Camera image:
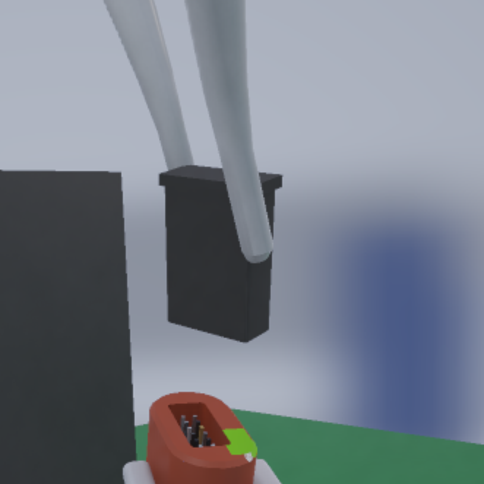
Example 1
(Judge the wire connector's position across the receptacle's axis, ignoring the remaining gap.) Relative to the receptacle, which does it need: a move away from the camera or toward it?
away
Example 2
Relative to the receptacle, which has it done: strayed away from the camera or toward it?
toward
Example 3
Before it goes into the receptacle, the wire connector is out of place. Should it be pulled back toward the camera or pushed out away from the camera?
Pushed out
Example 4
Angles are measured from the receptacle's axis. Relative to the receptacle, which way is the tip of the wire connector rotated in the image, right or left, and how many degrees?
Right, 5 degrees
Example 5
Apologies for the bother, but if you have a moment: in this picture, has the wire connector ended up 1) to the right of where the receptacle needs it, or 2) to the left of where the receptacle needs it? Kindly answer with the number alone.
1
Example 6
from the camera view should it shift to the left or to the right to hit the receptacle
to the left
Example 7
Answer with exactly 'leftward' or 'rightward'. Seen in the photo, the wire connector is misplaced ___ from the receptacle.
rightward
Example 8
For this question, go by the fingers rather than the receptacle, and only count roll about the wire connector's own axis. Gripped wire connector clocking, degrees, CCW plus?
+28°
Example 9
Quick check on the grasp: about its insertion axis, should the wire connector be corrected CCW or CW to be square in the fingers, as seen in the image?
CW
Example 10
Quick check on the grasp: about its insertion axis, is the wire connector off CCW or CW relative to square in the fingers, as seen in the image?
CCW
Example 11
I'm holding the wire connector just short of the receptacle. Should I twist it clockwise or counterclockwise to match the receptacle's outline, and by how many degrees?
Clockwise, 36 degrees.
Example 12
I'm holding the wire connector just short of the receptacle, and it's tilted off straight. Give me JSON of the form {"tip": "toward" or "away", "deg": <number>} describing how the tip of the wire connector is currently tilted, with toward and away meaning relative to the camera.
{"tip": "away", "deg": 2}
